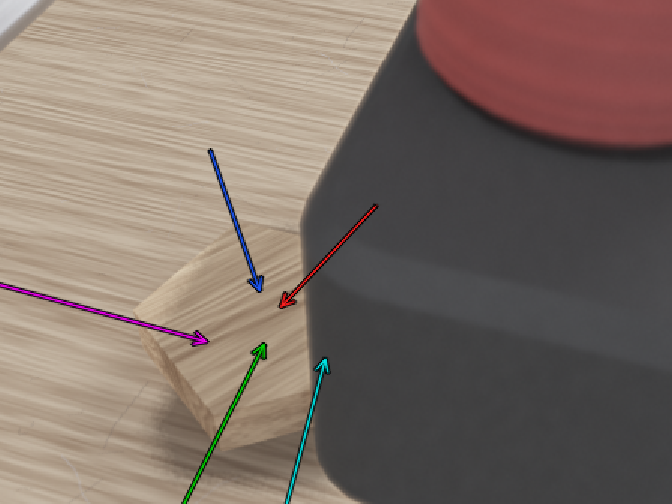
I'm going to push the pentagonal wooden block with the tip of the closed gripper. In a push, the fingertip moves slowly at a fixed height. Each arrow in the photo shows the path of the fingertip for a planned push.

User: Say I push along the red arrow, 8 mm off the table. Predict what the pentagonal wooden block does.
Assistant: It slides along with almost no turn.
